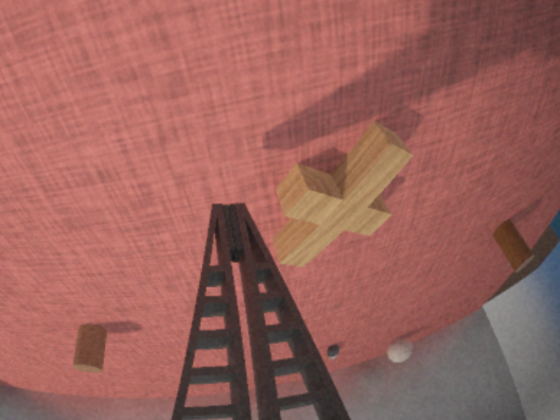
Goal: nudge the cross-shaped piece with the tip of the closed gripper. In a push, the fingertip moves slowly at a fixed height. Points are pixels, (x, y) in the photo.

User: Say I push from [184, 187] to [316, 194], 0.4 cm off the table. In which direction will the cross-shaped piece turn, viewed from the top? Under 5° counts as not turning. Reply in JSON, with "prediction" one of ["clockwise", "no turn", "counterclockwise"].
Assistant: {"prediction": "no turn"}
